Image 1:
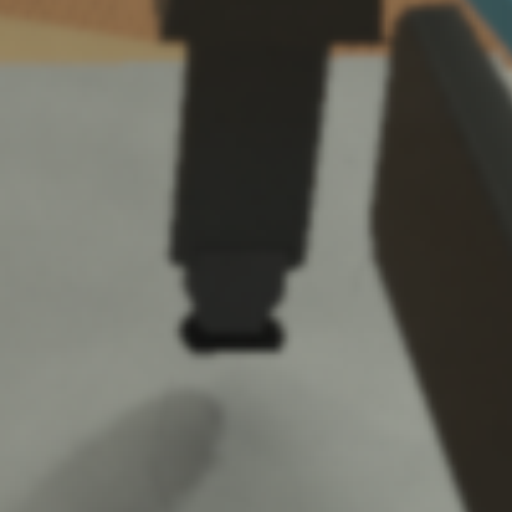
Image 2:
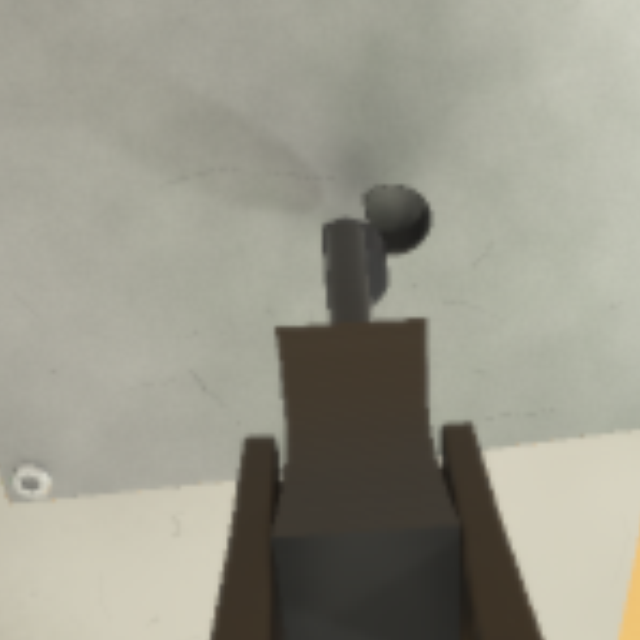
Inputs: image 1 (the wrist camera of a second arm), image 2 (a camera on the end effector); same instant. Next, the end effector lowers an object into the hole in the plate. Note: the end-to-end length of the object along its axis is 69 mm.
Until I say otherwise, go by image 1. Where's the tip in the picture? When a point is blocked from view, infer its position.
(230, 322)
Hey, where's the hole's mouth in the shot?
(232, 333)
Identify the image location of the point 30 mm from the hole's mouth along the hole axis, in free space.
(258, 84)
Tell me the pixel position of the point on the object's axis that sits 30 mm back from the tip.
(257, 63)
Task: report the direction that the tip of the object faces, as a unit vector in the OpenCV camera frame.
[-0.01, 0.91, 0.41]
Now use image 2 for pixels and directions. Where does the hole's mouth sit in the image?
(391, 220)
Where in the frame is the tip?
(345, 237)
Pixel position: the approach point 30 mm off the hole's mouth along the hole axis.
(406, 341)
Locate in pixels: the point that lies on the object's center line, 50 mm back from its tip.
(361, 478)
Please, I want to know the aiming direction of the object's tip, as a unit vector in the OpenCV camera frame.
[-0.09, -0.50, 0.86]
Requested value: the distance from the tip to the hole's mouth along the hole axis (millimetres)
6.2 mm
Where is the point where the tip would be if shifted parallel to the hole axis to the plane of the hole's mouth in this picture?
(344, 215)
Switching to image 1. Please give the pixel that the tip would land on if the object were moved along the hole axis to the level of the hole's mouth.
(224, 371)
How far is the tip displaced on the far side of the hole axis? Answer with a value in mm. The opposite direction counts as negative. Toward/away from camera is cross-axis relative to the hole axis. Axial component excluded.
-6.5
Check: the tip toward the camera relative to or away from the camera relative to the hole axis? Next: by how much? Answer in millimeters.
Toward, 6.5 mm
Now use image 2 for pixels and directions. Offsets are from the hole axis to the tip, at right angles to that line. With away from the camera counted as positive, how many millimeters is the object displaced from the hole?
-1.5 mm
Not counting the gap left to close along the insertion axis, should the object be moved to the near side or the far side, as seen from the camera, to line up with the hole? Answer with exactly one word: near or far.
far
